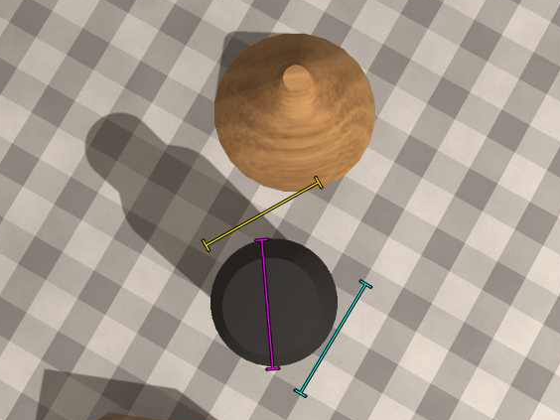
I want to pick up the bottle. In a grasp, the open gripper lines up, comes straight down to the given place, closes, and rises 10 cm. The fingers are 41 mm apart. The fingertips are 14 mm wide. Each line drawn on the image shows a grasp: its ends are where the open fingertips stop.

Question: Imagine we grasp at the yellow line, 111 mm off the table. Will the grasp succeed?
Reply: No.
